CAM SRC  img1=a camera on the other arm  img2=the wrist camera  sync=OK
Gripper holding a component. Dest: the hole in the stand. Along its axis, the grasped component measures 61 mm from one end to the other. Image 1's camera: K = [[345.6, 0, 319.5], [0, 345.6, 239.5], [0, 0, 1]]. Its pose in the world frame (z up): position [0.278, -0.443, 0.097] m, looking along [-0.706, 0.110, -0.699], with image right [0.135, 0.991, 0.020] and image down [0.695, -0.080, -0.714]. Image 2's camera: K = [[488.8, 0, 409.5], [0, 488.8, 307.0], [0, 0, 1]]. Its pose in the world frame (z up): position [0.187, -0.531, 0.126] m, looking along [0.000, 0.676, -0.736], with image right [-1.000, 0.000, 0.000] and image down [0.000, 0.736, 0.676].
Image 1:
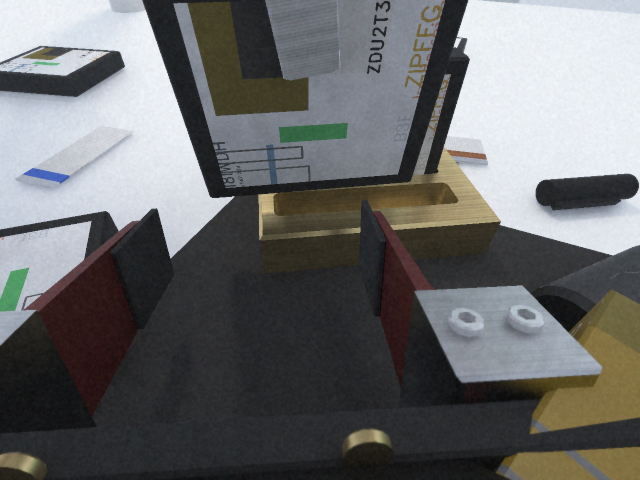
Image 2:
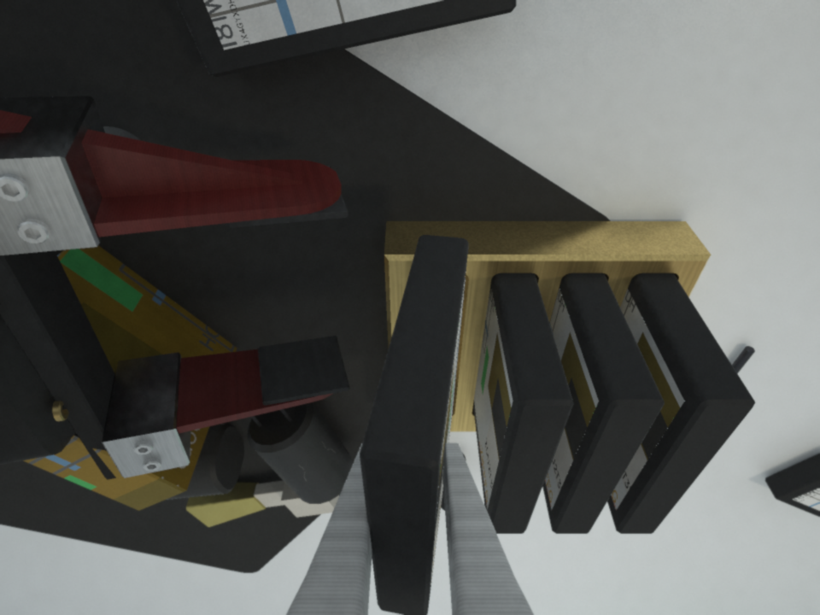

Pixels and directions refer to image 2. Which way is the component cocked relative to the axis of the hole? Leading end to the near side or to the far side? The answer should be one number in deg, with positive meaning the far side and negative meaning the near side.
2
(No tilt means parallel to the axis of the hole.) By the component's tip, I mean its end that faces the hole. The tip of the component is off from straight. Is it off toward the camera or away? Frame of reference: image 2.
away
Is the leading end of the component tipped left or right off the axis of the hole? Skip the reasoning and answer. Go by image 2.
Right
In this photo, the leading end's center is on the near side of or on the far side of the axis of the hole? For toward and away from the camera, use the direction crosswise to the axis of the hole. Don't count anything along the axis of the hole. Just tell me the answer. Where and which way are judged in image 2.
Near side
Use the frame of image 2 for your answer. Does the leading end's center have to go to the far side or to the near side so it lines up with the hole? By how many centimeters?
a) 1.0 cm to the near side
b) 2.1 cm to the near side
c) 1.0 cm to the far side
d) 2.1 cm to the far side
d
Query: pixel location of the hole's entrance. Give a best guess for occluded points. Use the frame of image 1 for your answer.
[366, 198]
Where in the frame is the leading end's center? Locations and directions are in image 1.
[311, 179]
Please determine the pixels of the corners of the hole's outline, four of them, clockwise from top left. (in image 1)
[272, 193], [446, 182], [460, 203], [274, 216]
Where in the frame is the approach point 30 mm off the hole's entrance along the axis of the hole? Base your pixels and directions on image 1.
[376, 122]
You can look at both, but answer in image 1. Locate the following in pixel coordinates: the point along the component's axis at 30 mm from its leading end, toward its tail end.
[311, 98]
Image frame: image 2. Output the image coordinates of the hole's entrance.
[440, 355]
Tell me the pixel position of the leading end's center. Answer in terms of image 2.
[438, 335]
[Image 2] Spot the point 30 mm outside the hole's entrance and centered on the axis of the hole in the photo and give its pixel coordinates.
[445, 434]
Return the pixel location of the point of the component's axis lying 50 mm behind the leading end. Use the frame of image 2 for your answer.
[409, 503]
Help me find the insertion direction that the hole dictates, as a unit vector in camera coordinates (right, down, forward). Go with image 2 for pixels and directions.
[0.00, -0.68, 0.74]
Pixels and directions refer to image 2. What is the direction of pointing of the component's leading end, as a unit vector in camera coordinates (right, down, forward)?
[0.16, -0.65, 0.74]
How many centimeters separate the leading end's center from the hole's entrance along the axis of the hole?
1.1 cm
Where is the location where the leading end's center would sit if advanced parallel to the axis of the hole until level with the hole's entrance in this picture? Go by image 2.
[436, 308]
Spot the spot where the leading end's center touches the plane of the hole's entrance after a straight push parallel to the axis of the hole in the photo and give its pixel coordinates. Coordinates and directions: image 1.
[311, 205]
